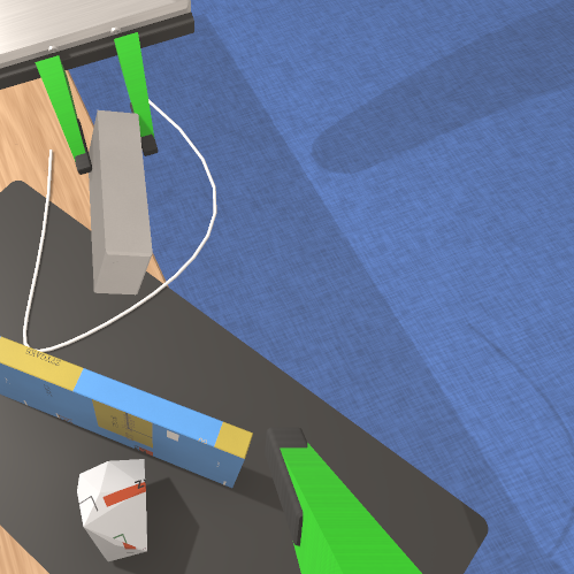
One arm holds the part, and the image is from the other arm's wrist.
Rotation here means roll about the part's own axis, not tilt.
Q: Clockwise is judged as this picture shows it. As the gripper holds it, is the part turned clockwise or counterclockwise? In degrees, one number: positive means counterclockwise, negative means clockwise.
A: -22

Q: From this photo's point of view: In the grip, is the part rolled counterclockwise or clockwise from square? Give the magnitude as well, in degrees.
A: clockwise, 22°

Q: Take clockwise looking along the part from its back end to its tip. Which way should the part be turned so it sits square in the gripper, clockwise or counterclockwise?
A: clockwise
